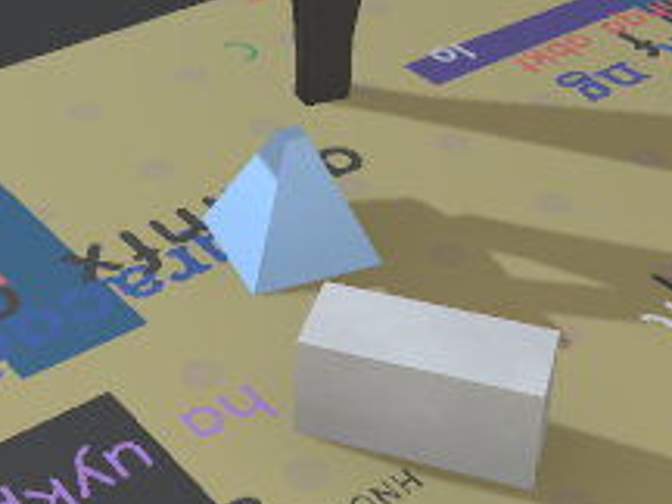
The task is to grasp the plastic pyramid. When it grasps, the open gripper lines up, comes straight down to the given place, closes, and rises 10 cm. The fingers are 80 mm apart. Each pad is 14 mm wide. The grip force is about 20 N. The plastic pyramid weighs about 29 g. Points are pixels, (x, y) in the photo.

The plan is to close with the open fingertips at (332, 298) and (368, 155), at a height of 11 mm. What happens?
It slips out as the fingers close.
